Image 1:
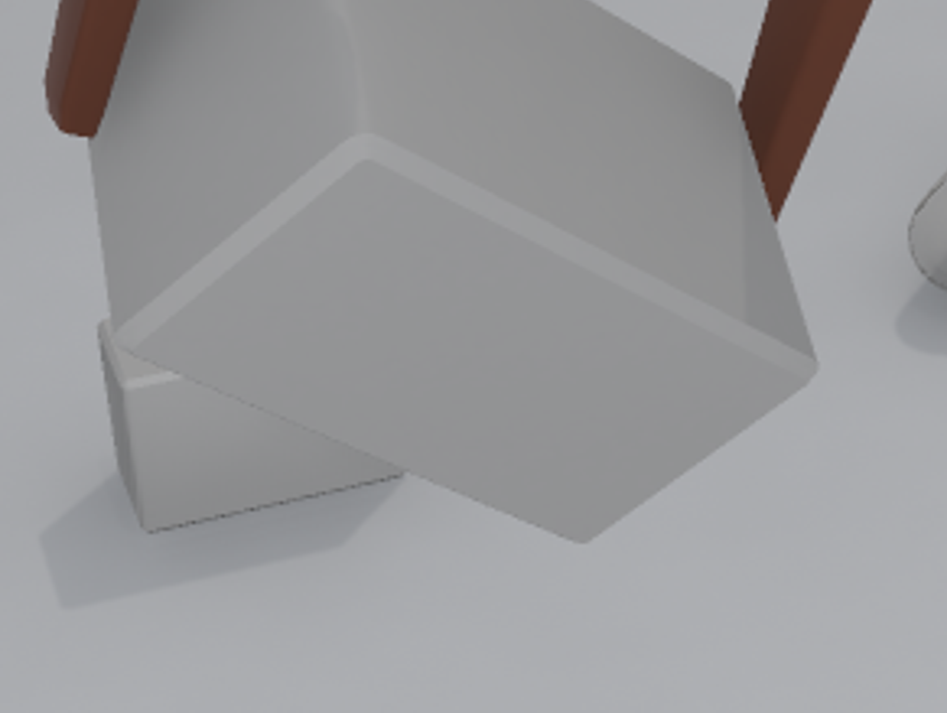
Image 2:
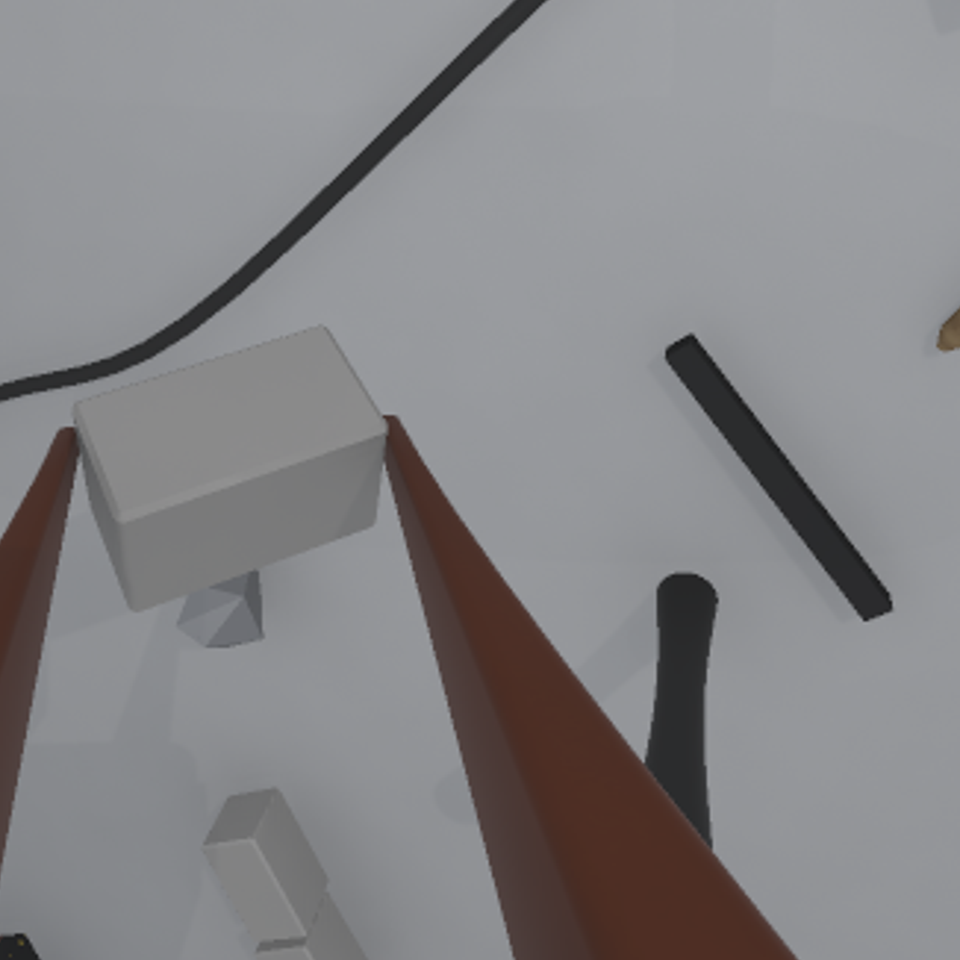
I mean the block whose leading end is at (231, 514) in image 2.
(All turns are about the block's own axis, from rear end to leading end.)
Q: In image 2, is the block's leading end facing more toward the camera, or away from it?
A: Away
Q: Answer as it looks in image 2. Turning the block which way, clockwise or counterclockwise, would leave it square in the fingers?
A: Clockwise
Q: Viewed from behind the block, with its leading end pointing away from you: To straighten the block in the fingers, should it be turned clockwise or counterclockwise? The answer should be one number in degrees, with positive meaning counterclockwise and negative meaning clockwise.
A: -20
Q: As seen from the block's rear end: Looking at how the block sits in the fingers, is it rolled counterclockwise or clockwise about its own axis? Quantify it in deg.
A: Counterclockwise, 20°
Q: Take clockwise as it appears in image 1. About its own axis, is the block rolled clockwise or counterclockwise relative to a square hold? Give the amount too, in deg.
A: Clockwise, 20°
